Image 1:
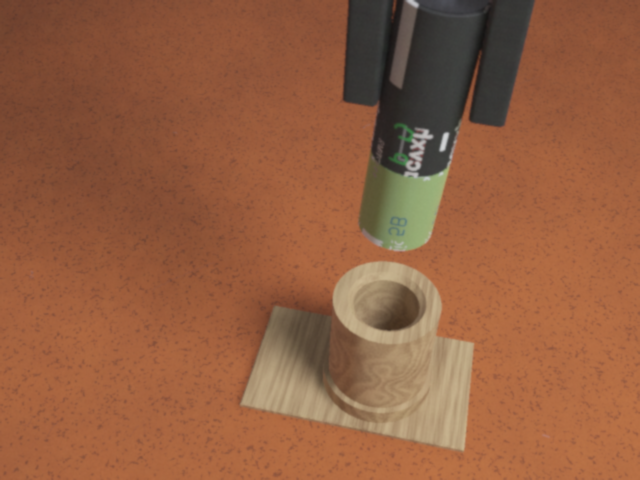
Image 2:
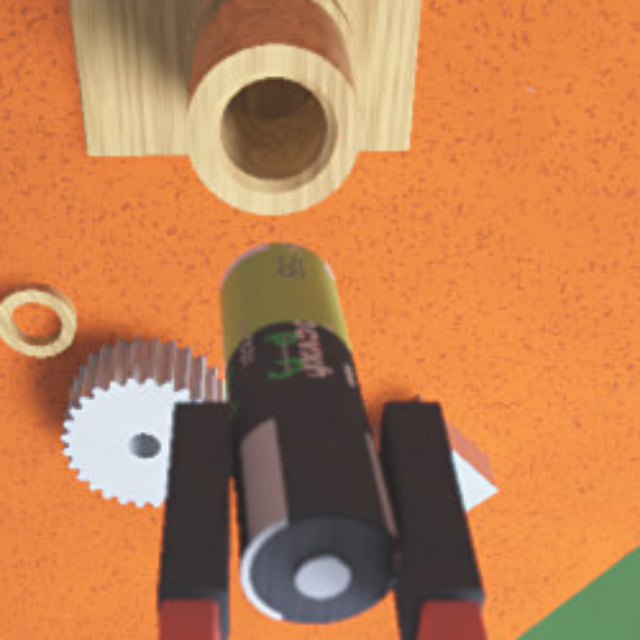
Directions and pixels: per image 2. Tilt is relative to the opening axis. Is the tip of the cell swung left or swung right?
It's swung left.

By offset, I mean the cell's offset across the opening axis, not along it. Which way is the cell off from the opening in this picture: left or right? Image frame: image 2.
left

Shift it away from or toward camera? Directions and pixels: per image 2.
Toward

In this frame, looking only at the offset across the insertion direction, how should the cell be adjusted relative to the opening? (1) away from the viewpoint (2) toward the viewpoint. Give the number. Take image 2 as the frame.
2

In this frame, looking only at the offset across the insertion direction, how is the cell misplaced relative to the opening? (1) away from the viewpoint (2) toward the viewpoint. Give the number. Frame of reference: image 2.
1
